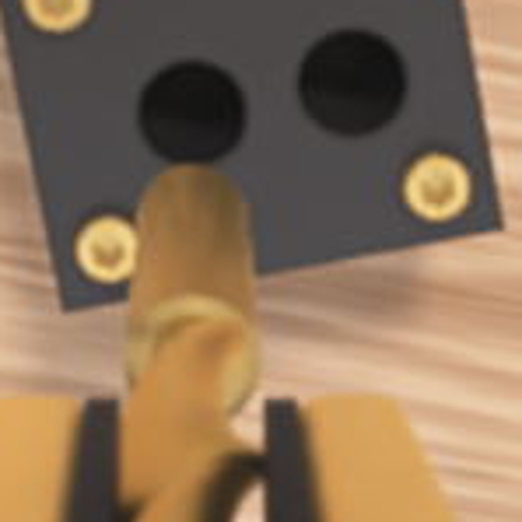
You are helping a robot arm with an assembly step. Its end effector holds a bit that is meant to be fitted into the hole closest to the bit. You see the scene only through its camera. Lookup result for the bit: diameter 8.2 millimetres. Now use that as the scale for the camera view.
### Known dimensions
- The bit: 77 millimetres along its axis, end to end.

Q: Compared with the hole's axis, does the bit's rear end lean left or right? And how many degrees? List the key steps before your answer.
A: Leading end at (192, 215)
50 mm back along its center line: (192, 466)
If it were straight, that would be at (193, 466)
The difference has a component of 1.2 px left
At about 19.33 px/mm, that's 1.2 / 19.33 = 0.1 mm
Its rear end leans asin(0.1 / 50) = 0° that way
Answer: 0°

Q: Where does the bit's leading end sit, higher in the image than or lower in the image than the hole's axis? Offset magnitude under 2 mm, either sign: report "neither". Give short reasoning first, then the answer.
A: Leading end at (192, 215), hole at (192, 115)
Gap along the axis ≈ 32.5 mm
Pushed straight in, it lands at (192, 121)
Its miss has a component of 6.0 px down in the image
Scale that way ≈ 10.86 px/mm
Offset = 6.0 / 10.86 = 0.6 mm
Answer: neither

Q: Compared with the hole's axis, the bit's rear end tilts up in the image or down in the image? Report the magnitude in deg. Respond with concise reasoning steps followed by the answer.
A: Leading end at (192, 215)
50 mm back along its center line: (192, 466)
If it were straight, that would be at (193, 466)
The difference has a component of 0.1 px down in the image
At about 18.44 px/mm, that's 0.1 / 18.44 = 0.0 mm
Its rear end leans asin(0.0 / 50) = 0° that way
Answer: 0°
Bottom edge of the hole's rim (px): (191, 168)
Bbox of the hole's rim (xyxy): [138, 62, 245, 168]
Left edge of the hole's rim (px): (138, 115)
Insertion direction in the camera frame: [0.02, -0.15, 0.99]
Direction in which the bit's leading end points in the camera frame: [0.02, -0.15, 0.99]
